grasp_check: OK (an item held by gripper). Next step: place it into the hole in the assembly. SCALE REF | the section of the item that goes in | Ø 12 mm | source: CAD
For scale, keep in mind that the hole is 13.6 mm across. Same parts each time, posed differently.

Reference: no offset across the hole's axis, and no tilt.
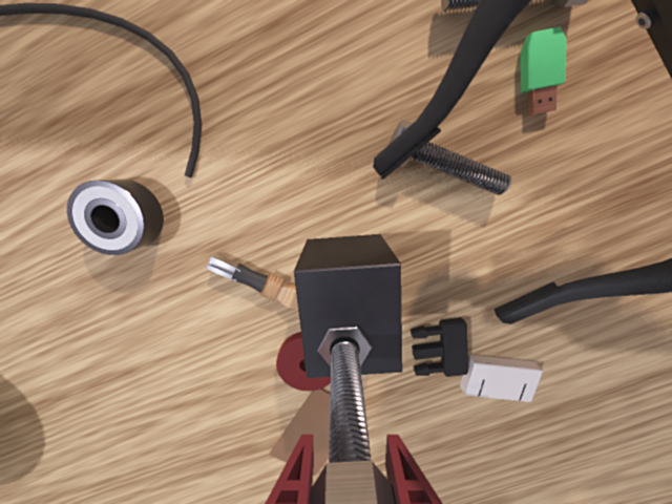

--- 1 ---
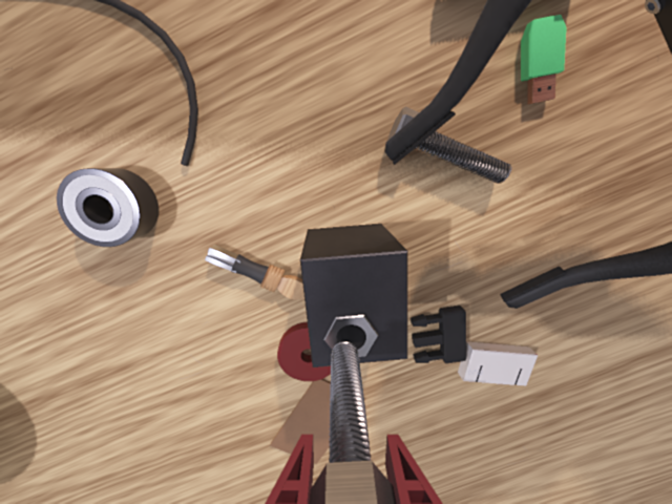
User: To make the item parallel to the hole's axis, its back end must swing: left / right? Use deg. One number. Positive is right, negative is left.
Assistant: +2
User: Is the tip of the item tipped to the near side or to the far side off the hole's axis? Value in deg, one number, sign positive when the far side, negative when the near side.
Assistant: +2
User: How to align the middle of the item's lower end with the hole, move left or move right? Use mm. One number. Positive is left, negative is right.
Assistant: -3.6
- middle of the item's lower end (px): [344, 353]

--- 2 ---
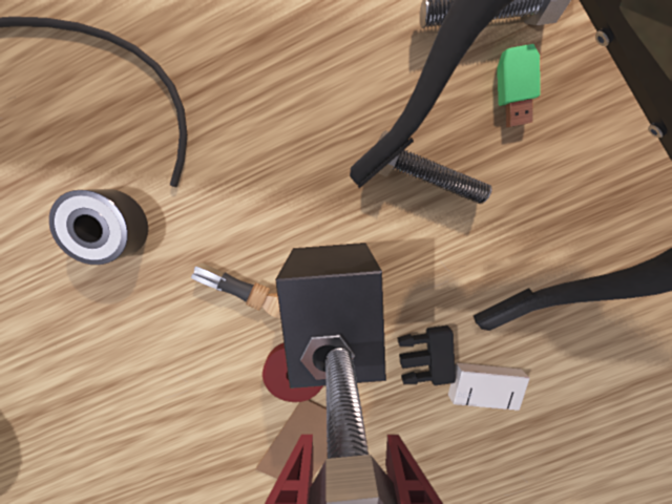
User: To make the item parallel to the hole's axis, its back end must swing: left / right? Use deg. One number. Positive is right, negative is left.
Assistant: -1
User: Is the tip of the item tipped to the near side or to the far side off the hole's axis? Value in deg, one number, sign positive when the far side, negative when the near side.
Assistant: +2
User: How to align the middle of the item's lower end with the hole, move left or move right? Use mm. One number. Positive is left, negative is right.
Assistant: +5.2
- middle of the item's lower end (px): [339, 359]

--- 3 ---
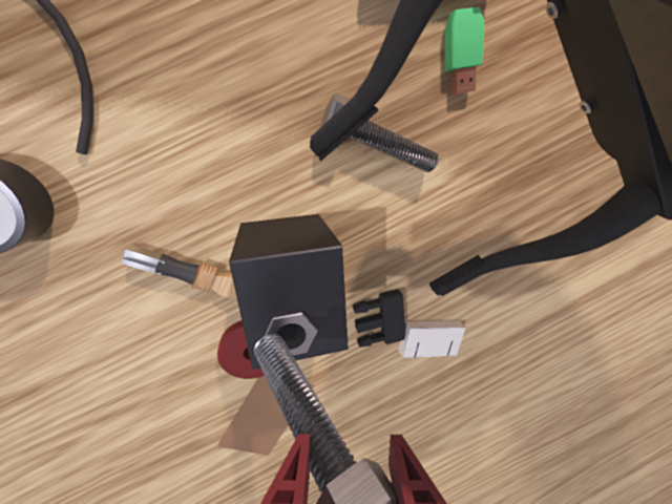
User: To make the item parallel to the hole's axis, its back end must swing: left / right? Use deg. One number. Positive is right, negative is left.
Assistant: -19
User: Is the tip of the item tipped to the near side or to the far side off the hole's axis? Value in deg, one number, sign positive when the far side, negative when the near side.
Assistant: -8
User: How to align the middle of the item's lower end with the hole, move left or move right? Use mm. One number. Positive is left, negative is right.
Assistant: -9.4
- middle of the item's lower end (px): [268, 345]

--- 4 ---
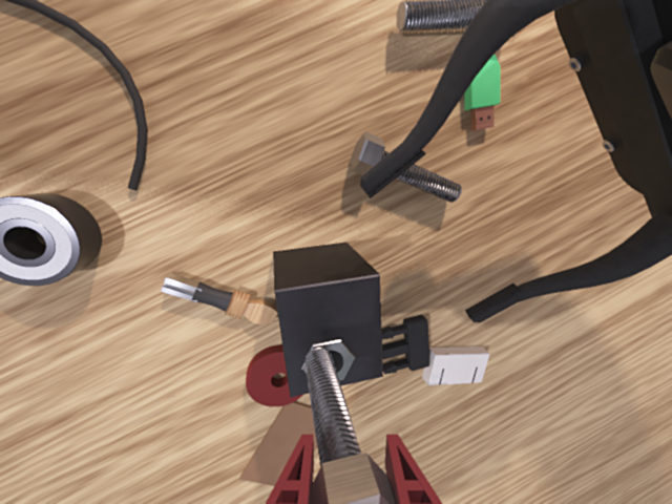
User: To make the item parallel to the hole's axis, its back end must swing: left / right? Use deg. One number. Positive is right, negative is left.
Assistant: +1
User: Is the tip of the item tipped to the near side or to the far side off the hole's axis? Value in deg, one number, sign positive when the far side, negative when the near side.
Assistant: +4
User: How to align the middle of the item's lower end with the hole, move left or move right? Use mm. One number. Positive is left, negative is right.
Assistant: -4.0
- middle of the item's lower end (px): [318, 359]

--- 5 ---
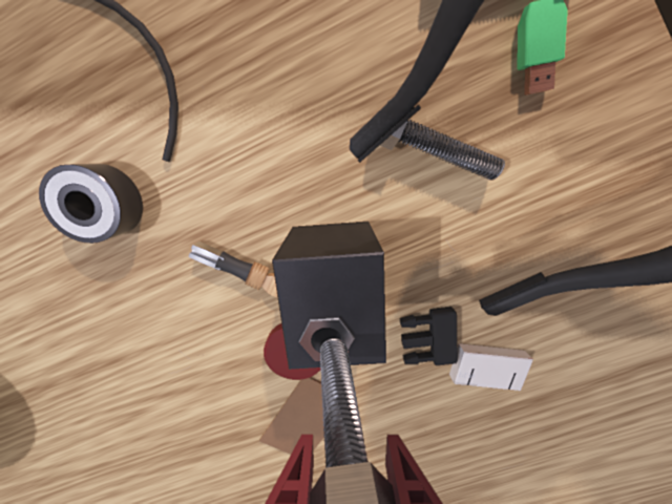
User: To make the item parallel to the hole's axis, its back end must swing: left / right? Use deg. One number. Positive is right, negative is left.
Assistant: -5
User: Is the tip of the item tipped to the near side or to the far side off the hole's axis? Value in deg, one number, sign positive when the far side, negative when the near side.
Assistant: 0
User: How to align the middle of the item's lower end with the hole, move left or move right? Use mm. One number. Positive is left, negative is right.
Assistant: +3.2
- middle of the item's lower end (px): [333, 349]

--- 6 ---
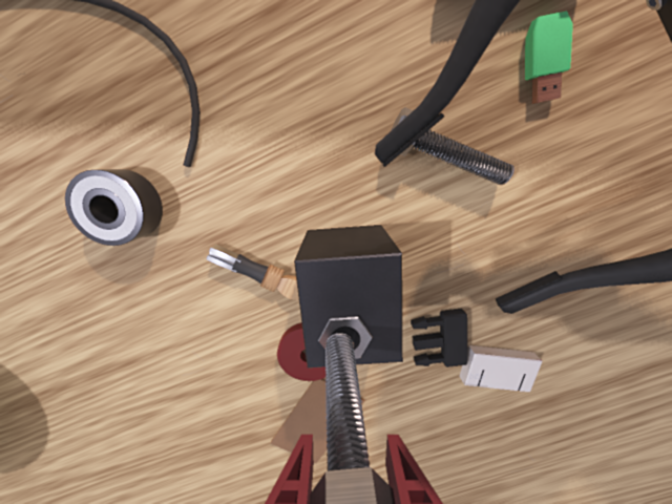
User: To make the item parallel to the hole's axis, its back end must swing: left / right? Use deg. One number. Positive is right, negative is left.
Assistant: -2
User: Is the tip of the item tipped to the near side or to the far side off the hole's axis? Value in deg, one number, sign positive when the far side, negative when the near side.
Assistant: -5
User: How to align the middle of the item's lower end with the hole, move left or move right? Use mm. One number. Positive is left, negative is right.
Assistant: -2.7
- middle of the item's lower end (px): [339, 343]
